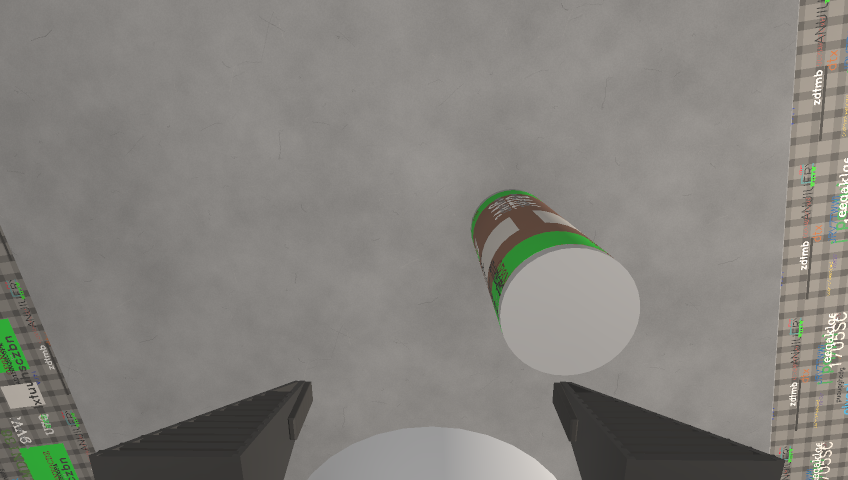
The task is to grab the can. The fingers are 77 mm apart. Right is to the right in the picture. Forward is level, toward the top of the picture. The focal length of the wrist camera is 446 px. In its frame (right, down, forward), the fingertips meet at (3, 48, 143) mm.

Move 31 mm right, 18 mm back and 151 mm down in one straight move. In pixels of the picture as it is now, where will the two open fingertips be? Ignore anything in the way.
(420, 278) and (538, 278)

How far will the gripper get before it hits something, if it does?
About 34 mm

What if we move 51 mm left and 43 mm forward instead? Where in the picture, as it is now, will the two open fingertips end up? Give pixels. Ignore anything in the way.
(132, 263) and (390, 263)

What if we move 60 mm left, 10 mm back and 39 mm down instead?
(194, 354) and (379, 355)
